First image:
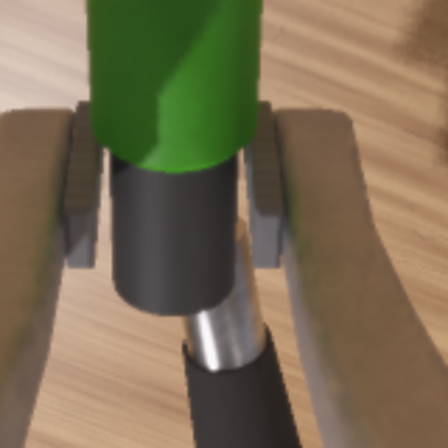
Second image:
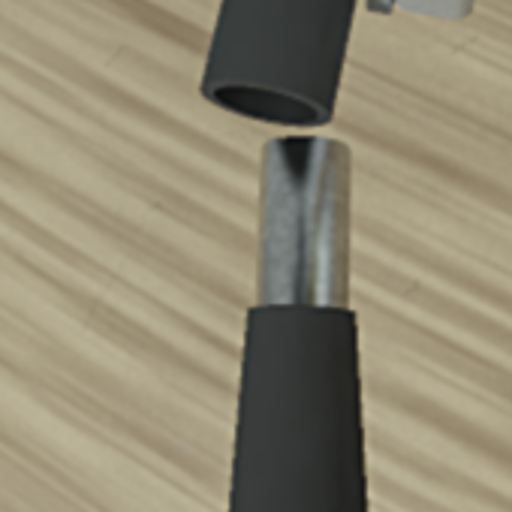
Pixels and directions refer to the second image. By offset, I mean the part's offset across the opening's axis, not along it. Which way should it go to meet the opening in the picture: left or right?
Left
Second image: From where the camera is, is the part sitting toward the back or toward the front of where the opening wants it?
back
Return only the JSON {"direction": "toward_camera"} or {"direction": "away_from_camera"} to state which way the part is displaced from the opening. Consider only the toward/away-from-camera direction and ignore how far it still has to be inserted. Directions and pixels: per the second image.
{"direction": "away_from_camera"}
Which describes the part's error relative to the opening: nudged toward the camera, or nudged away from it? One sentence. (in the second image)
It's nudged away from the camera.
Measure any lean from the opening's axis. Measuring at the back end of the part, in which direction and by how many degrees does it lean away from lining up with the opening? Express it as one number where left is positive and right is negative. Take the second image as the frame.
-10°
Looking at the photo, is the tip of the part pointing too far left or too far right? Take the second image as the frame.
It's pointing too far left.
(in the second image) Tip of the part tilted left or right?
Left
